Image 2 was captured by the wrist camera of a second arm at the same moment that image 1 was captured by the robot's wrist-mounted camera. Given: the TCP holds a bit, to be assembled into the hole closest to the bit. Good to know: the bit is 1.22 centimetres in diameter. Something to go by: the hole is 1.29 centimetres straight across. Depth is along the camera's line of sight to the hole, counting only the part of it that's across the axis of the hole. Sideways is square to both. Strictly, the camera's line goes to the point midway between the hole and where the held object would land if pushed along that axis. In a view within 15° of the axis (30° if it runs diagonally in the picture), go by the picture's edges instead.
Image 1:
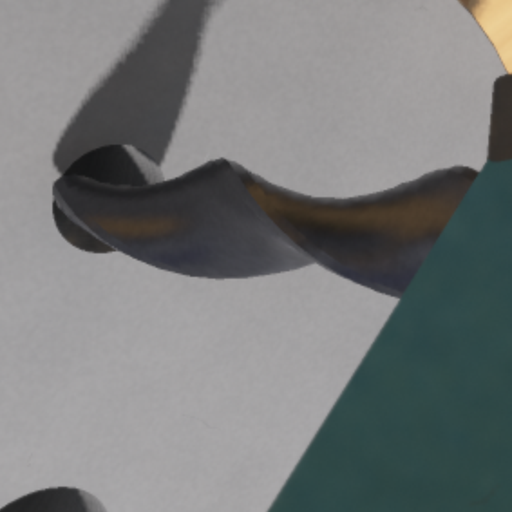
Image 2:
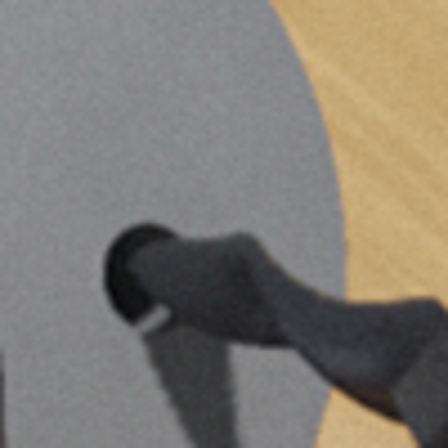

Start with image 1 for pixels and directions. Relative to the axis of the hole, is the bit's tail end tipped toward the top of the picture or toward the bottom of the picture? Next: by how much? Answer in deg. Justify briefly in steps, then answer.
Leading end at (98, 209)
30 mm back along its center line: (289, 223)
If it were straight, that would be at (239, 311)
The difference has a component of 101.3 px toward the top of the picture
At about 10.9 px/mm, that's 101.3 / 10.9 = 9.3 mm
Its tail end leans asin(9.3 / 30) = 18° that way, so its leading end points toward the bottom of the picture
Answer: 18 deg up

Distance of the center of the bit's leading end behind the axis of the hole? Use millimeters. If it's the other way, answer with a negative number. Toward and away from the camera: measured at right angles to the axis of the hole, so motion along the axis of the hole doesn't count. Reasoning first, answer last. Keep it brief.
Image 1: leading end at (98, 209), hole at (111, 199)
Image 2: leading end at (175, 261), hole at (151, 277)
Let g be the gap along the axis, d the offset away from image 1's camera, and s the offset downward in image 1
s ≈ 1.6 mm
In image 1 it looks -0.4 mm out along the axis: 0.52 g + 0.86 d - 0.01 s = -0.4
In image 2 it looks 3.0 mm out along the axis: 0.5 g - 0.86 d + 0.14 s = 3.0
Solving: g = 2.3 mm, d = -1.9 mm
Answer: -1.9
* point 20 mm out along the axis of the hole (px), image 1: (198, 260)
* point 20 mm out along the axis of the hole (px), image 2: (245, 258)
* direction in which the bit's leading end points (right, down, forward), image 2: [-0.41, -0.31, 0.86]
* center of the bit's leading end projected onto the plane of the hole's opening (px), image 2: (164, 263)
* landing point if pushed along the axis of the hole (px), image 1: (89, 202)

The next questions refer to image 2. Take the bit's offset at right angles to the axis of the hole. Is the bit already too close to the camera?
No

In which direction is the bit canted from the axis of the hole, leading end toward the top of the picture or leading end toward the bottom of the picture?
up

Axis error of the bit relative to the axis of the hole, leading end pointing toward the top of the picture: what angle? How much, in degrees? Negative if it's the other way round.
18
